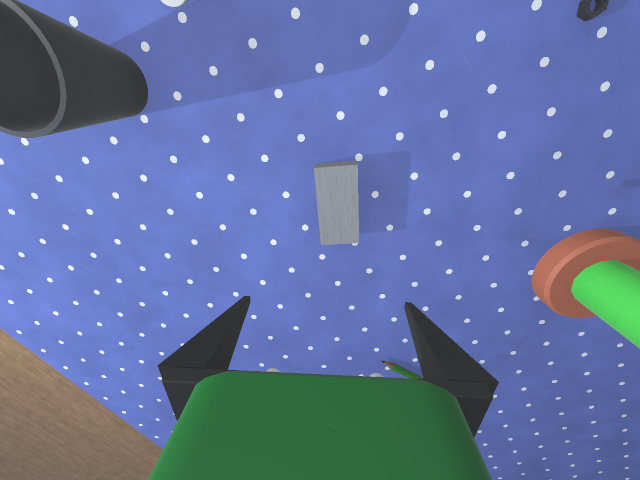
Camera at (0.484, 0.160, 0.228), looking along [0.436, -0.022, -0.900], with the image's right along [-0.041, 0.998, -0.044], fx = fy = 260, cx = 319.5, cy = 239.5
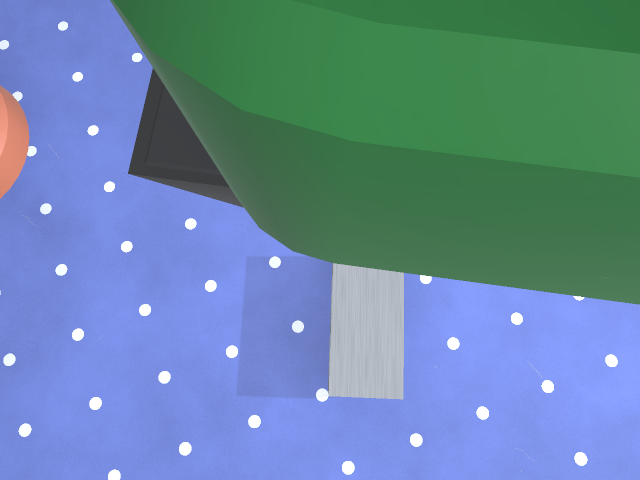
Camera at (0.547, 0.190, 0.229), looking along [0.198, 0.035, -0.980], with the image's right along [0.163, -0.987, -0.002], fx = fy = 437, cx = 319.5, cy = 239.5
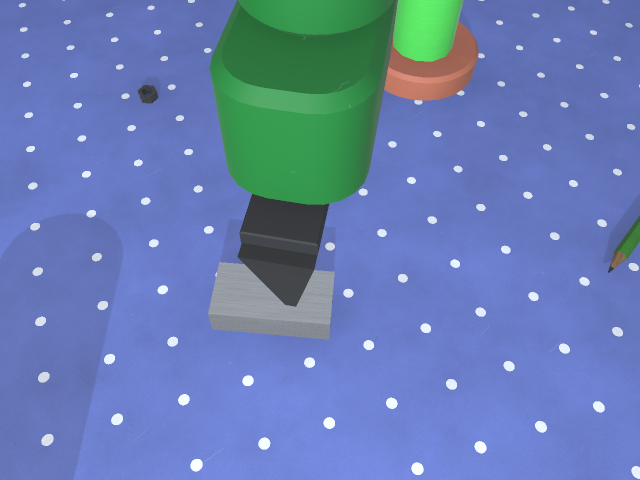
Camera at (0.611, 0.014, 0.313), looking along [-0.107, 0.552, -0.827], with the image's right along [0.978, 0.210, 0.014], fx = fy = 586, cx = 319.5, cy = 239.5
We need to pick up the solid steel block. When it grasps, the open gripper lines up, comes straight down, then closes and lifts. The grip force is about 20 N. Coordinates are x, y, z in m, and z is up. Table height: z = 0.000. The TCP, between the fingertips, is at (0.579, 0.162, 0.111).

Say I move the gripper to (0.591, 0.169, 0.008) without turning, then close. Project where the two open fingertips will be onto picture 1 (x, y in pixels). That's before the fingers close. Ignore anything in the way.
(288, 239) and (381, 242)

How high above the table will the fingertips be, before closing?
0.008 m

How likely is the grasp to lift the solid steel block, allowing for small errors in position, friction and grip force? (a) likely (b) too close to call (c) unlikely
b

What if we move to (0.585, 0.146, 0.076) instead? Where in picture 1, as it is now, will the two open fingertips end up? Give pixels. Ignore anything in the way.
(241, 272) and (365, 276)

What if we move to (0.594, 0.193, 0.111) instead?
(303, 322) and (452, 328)
